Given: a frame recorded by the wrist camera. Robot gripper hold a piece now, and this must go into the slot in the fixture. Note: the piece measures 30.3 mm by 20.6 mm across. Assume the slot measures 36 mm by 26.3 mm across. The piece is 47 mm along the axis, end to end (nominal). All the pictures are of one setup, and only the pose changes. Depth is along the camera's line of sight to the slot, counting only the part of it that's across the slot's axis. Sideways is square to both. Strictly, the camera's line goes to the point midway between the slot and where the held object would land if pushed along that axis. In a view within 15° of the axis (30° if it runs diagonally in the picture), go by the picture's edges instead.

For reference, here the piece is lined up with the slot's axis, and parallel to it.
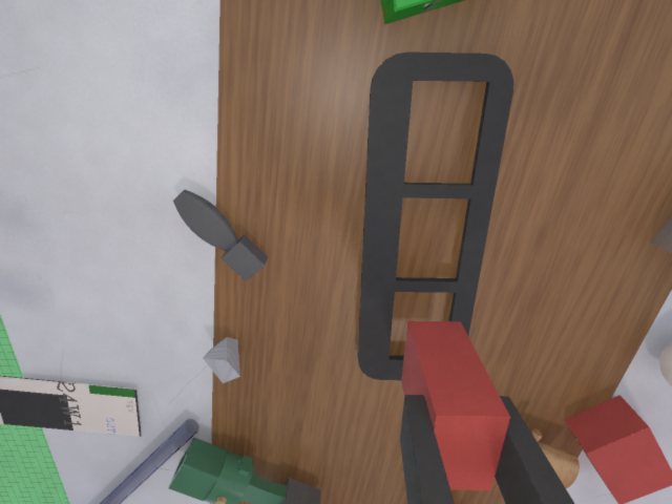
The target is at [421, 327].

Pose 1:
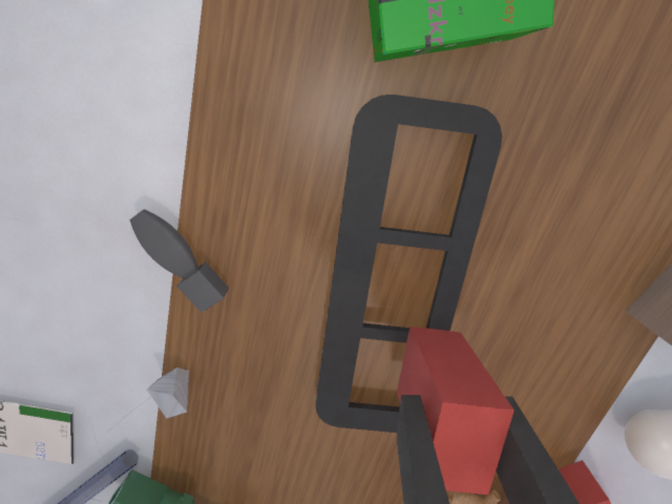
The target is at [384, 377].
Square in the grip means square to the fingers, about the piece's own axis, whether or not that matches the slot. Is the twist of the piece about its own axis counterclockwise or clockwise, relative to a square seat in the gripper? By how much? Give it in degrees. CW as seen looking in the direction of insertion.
Clockwise, 7°
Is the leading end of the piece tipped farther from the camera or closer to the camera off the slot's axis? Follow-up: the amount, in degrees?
Farther, 6°
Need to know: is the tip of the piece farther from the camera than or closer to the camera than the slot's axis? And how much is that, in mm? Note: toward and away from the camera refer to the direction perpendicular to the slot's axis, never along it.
Closer, 4.2 mm
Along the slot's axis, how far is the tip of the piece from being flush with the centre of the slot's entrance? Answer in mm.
1.9 mm

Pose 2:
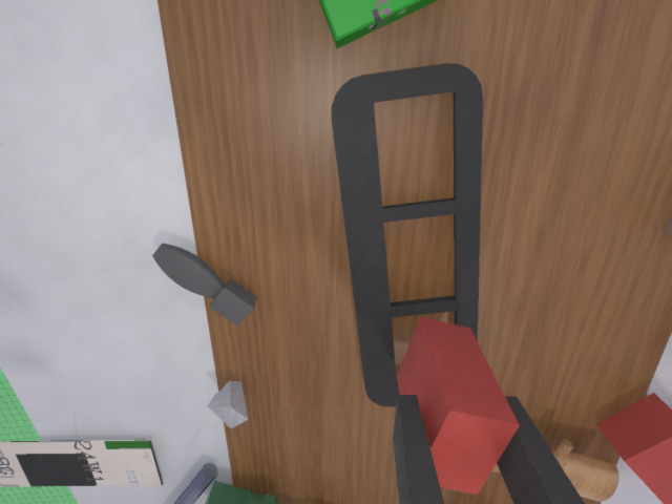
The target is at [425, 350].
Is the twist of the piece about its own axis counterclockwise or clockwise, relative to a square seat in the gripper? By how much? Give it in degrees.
Clockwise, 13°
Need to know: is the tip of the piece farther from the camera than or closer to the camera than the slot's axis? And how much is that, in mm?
Closer, 3.4 mm
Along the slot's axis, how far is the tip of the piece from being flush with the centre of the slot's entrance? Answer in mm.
6.9 mm

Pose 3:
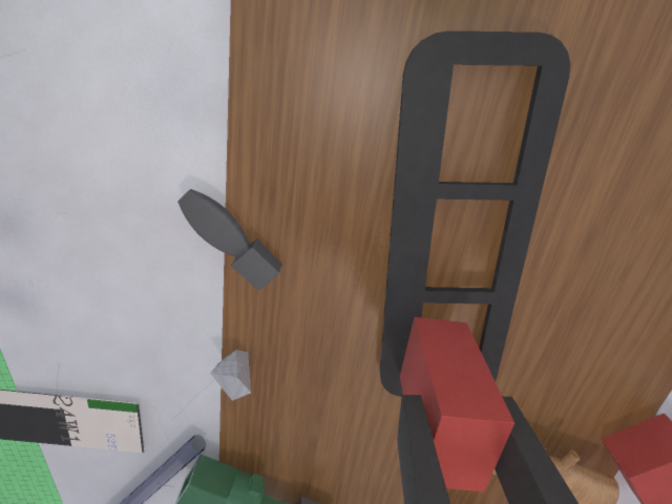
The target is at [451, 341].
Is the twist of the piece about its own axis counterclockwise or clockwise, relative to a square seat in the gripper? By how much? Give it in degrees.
Clockwise, 6°
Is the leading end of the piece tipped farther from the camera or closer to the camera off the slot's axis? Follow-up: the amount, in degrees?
Closer, 1°
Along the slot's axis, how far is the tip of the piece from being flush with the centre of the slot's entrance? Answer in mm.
1.8 mm

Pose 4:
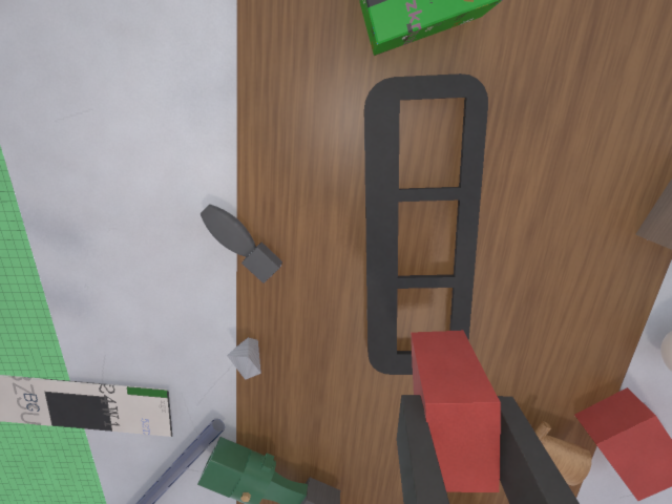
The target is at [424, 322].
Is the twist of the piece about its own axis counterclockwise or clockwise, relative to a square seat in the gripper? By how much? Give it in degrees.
Counterclockwise, 6°
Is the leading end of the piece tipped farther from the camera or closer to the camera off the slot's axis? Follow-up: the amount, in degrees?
Farther, 6°
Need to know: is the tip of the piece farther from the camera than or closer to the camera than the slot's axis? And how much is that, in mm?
Farther, 2.3 mm
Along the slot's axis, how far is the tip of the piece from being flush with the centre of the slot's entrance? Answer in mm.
31.3 mm

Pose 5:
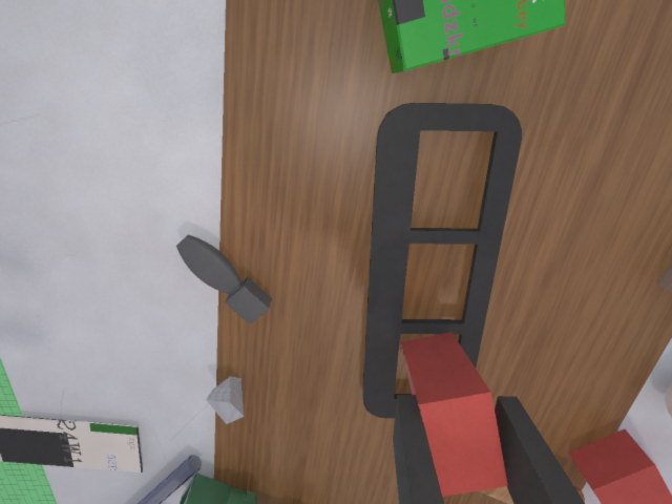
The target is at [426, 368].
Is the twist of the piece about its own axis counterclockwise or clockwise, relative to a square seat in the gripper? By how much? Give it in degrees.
Counterclockwise, 14°
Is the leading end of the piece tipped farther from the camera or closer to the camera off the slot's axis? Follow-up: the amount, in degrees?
Farther, 15°
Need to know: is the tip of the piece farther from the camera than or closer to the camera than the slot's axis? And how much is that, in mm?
Closer, 6.8 mm
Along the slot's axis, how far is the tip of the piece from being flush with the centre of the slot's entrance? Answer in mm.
10.5 mm

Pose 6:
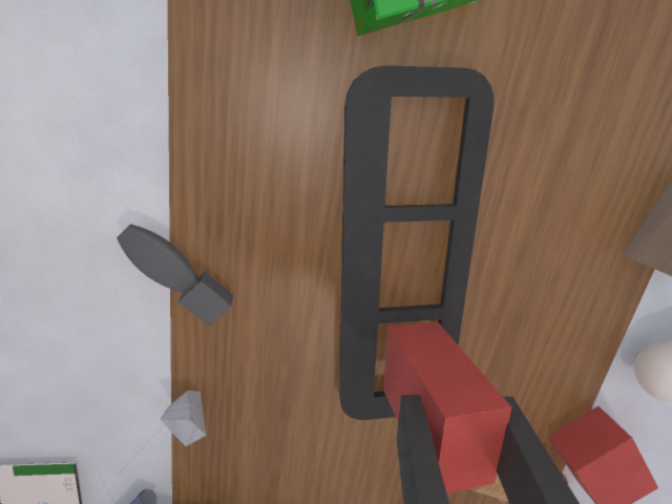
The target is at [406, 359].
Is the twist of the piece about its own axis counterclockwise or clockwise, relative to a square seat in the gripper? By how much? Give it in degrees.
0°
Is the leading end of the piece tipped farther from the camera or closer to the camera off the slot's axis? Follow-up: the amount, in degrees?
Closer, 2°
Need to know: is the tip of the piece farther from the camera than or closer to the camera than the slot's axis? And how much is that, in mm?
Closer, 2.8 mm
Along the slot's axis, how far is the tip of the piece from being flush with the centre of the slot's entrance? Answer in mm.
2.5 mm

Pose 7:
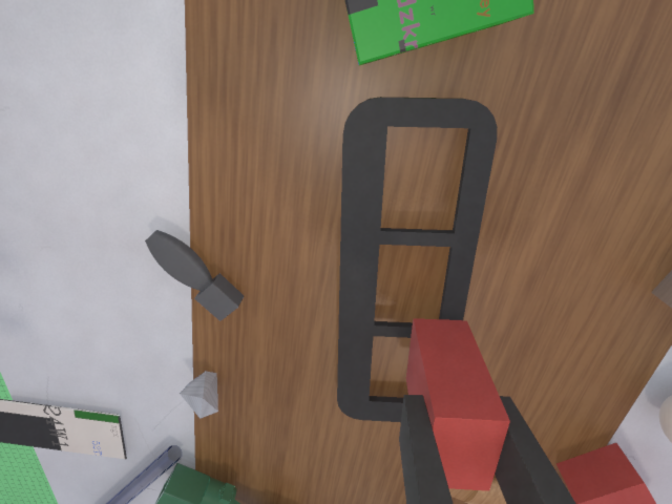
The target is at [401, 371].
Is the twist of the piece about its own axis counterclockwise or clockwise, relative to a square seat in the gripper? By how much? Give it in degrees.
0°
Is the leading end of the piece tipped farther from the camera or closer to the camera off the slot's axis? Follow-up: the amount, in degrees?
0°
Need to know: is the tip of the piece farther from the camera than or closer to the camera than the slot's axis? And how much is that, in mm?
Closer, 11.6 mm
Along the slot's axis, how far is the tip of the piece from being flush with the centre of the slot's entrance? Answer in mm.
3.6 mm
